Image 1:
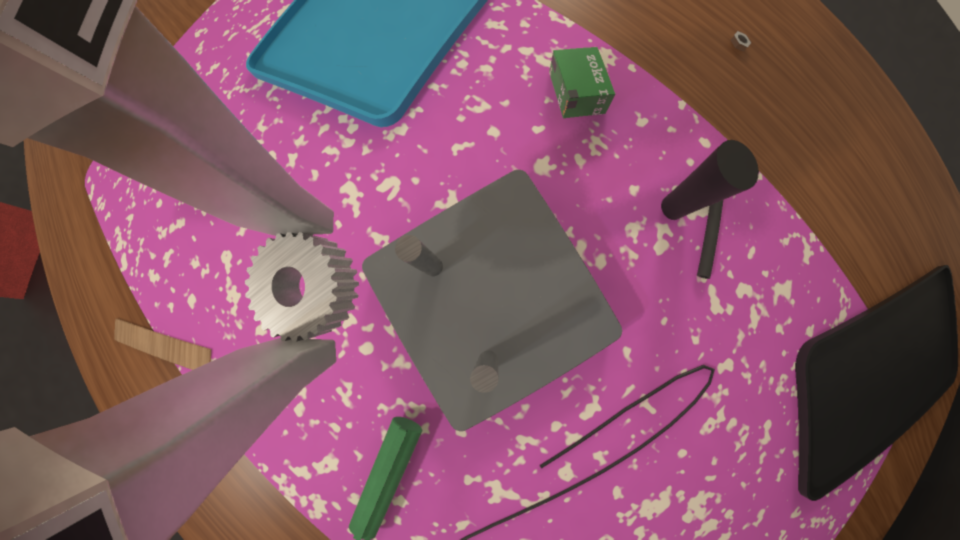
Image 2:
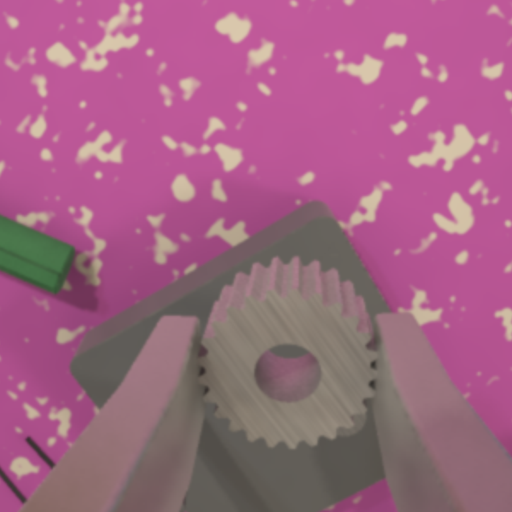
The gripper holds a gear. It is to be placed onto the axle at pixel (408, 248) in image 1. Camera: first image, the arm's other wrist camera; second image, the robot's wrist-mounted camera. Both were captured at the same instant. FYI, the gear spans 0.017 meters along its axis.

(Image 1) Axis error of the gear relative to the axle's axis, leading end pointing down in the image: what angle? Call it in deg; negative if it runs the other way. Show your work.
Leading end at [314, 285]
10 mm back along its center line: [299, 286]
If it were straight, that would be at [299, 283]
The difference has a component of 2.9 px down in the image
At about 3.36 px/mm, that's 2.9 / 3.36 = 0.9 mm
Its rear end leans asin(0.9 / 10) = 5° that way, so its leading end points up in the image
Final answer: -5
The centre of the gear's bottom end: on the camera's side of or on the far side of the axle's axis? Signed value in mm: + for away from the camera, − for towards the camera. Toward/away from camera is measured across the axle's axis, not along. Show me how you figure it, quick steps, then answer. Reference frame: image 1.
Image 1: leading end at [314, 285], axle at [408, 248]
Image 2: leading end at [289, 332], axle at [346, 419]
Let g be the gap along the axis, d the offset away from image 1's camera, and s the offset downward in image 1
s ≈ 21.9 mm
In image 1 it looks 17.5 mm out along the axis: 0.28 g + 0.92 d - 0.29 s = 17.5
In image 2 it looks -19.1 mm out along the axis: 0.55 g - 0.7 d - 0.47 s = -19.1
Solving: g = 12.2 mm, d = 22.2 mm
Final answer: 22.2
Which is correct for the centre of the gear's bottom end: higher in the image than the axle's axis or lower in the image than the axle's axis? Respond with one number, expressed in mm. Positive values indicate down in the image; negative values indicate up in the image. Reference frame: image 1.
21.9
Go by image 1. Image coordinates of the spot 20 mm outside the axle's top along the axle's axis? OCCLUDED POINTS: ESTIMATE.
[392, 236]
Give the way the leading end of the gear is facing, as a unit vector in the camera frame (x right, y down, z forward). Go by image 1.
[0.06, 0.02, 1.00]
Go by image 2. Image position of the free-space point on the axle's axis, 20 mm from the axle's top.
[360, 470]
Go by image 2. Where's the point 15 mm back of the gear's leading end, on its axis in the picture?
[288, 368]
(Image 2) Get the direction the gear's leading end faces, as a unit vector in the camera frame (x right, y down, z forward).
[0.01, -0.17, 0.98]
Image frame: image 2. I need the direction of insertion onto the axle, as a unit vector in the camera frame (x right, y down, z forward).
[-0.08, -0.17, 0.98]
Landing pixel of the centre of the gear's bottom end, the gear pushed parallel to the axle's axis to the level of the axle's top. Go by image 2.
[285, 309]
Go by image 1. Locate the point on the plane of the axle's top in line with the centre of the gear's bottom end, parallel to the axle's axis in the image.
[329, 288]
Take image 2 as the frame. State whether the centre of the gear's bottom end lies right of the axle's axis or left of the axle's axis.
Left
